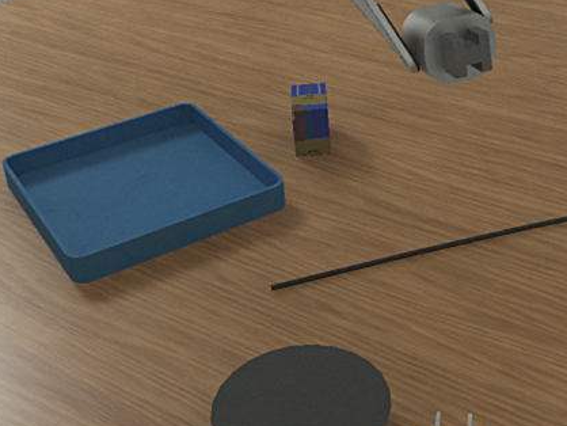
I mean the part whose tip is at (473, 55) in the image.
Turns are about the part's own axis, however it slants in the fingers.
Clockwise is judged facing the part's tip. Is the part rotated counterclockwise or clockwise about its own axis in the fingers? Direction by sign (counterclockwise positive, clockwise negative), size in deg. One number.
-21
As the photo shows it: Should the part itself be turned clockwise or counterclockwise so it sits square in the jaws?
Counterclockwise
